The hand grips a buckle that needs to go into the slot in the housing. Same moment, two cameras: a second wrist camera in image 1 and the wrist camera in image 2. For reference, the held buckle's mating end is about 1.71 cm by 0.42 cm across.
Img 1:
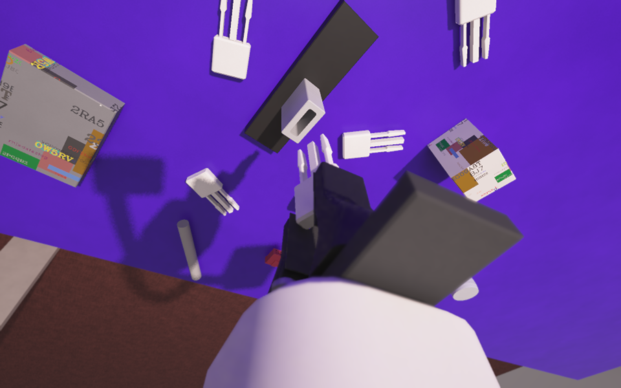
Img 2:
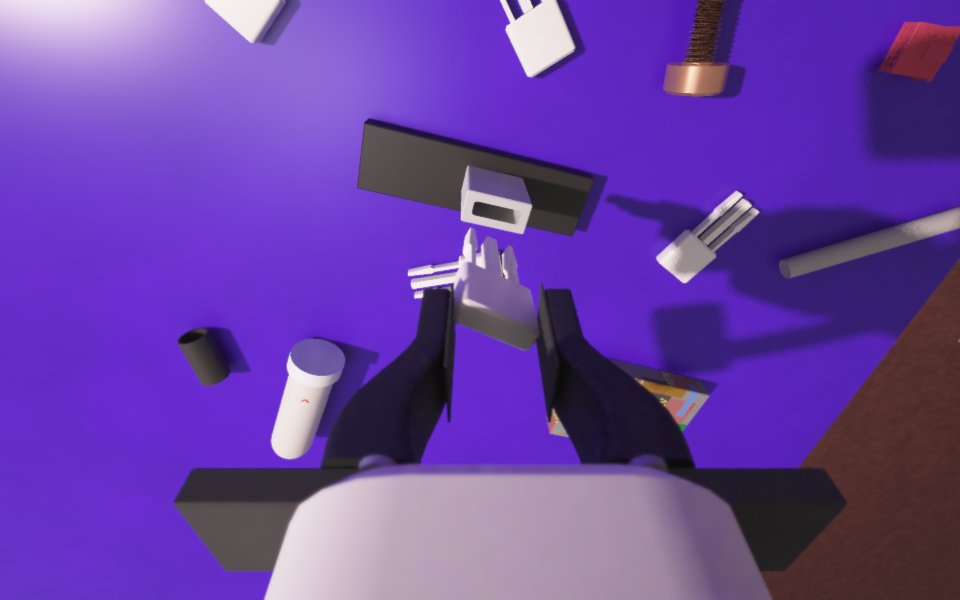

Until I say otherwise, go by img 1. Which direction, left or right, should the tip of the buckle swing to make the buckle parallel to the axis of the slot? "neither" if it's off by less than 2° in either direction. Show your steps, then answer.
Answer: Tip at (312, 145)
10 mm back along its center line: (314, 156)
If it were straight, that would be at (314, 156)
The difference has a component of 0.0 px left
At about 2.17 px/mm, that's 0.0 / 2.17 = 0.0 mm
Its rear end leans asin(0.0 / 10) = 0° that way
Answer: neither
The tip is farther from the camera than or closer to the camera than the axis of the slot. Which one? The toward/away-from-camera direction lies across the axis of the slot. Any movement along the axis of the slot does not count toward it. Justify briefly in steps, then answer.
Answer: Img 1: tip at (312, 145), slot at (303, 123)
Img 2: tip at (488, 242), slot at (496, 213)
Let g be the gap along the axis, d the offset away from img 1's camera, and s the offset to the right in img 1
s ≈ 3.3 mm
In img 1 it looks 11.0 mm out along the axis: 0.46 g + 0.89 d - 0.02 s = 11.0
In img 2 it looks 8.9 mm out along the axis: 0.36 g - 0.36 d - 0.86 s = 8.9
Solving: g = 29.7 mm, d = -2.9 mm
Answer: closer
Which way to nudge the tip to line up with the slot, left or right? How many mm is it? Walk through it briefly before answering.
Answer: Tip at (312, 145), slot at (303, 123)
Gap along the axis ≈ 29.3 mm
Pushed straight in, it lands at (308, 117)
Its miss has a component of 5.8 px right
Scale that way ≈ 1.76 px/mm
Offset = 5.8 / 1.76 = 3.3 mm
Answer: 3.3 mm left
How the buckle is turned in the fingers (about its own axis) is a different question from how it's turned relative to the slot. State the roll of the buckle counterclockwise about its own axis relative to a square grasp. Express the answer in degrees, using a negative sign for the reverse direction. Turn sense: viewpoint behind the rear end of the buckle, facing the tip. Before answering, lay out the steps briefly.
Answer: Across its tip, its midline runs from (299, 153) to (325, 136)
Square in the fingers, that would run from (305, 157) to (319, 132)
So it's rolled about 28° clockwise
Answer: -28
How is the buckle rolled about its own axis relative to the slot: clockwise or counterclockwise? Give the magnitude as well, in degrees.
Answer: 14° clockwise
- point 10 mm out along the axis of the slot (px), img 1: (304, 131)
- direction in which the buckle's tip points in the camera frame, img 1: [-0.08, -0.64, 0.76]
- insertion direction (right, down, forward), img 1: [-0.08, -0.64, 0.76]
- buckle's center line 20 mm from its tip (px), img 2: (491, 272)
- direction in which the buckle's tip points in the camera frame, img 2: [-0.02, -0.52, 0.86]
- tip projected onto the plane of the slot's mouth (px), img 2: (485, 210)
